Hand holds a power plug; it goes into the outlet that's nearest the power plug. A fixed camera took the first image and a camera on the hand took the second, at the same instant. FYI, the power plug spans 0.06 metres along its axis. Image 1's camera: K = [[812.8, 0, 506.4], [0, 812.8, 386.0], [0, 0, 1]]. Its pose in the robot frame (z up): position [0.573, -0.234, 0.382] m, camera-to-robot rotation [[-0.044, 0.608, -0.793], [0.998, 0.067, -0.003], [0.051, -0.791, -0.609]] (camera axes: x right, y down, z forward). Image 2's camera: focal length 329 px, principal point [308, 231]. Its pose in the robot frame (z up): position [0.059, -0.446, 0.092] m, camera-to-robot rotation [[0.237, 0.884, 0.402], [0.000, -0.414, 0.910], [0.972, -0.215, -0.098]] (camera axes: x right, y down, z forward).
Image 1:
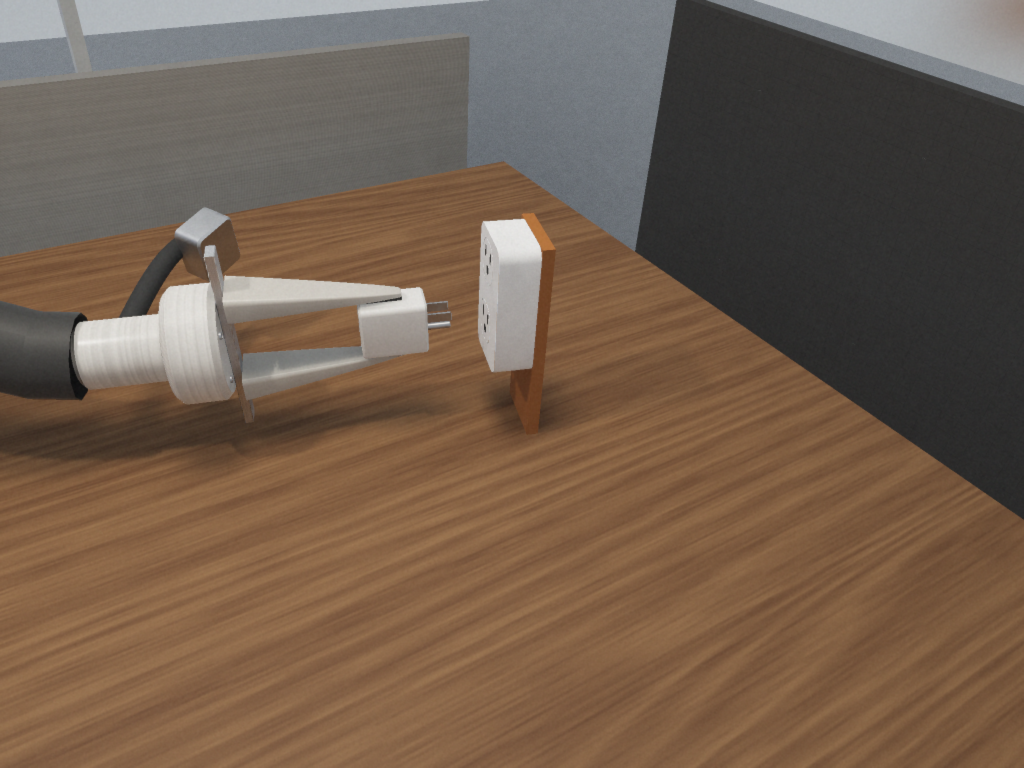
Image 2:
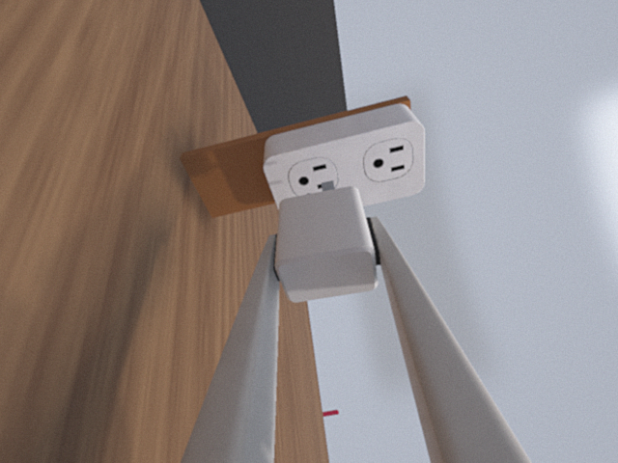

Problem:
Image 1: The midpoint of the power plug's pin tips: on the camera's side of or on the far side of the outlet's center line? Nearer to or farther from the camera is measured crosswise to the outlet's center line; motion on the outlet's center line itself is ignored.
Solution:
Far side
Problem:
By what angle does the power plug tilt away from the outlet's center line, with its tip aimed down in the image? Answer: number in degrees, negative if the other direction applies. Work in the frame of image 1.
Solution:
-1
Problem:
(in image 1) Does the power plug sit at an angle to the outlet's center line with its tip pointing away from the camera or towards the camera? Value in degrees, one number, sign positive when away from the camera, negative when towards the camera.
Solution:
-2
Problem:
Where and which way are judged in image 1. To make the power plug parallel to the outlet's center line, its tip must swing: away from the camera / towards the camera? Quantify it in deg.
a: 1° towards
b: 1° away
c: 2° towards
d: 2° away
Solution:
d
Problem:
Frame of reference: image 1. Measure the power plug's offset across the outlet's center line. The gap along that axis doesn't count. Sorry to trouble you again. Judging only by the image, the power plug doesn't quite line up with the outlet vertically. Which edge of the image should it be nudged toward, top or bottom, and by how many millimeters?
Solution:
Bottom, 4.7 mm
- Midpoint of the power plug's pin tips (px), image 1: [449, 316]
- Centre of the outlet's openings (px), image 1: [485, 320]
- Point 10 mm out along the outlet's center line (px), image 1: [470, 322]
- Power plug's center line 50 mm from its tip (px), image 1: [375, 325]
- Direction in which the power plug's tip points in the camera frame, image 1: [0.98, -0.12, 0.18]
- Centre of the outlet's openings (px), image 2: [313, 178]
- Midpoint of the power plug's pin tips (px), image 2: [320, 194]
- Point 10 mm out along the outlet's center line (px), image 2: [314, 187]
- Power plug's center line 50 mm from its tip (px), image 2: [326, 260]
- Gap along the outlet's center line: 23.6 mm
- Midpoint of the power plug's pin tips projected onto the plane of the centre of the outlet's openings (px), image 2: [316, 171]
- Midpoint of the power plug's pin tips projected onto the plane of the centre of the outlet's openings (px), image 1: [484, 313]
